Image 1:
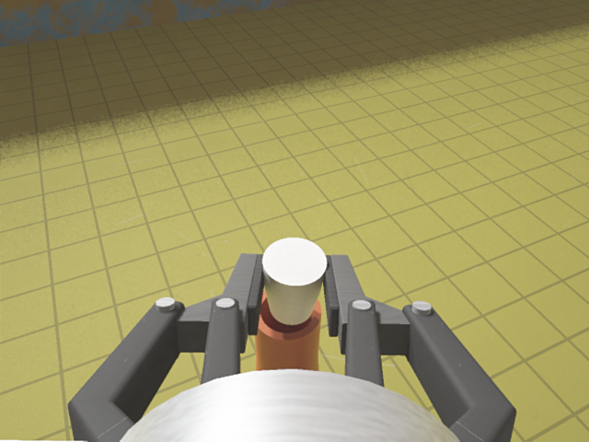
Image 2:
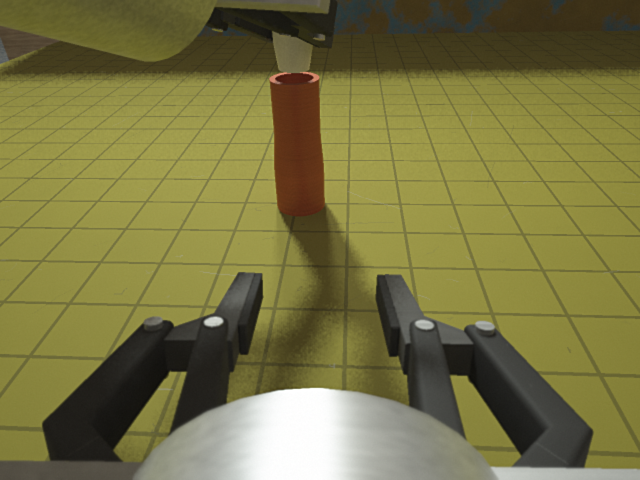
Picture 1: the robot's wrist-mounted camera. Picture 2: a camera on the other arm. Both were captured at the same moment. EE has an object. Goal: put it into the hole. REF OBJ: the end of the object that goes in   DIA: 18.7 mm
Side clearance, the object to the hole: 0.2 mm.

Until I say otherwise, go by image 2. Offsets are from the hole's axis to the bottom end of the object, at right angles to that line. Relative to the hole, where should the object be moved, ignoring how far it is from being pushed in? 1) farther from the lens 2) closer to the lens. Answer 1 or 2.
1

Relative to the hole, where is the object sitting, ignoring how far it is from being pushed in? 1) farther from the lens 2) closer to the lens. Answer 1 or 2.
2

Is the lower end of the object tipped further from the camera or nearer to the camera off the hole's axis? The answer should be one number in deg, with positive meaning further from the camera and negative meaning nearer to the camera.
2
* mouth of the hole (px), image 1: x=287, y=310
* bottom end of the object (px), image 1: x=291, y=306
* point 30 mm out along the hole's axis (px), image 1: x=287, y=251
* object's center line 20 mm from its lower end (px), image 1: x=294, y=268
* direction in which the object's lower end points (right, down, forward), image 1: [-0.05, 0.73, 0.68]
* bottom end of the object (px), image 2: x=293, y=68
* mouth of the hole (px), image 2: x=294, y=78
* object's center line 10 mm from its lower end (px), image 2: x=293, y=46
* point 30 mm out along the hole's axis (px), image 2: x=290, y=10
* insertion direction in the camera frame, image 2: [0.02, 0.83, 0.56]
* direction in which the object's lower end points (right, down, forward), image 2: [-0.01, 0.81, 0.59]
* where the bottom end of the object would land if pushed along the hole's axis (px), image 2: x=294, y=79
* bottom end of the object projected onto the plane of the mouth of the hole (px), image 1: x=291, y=315
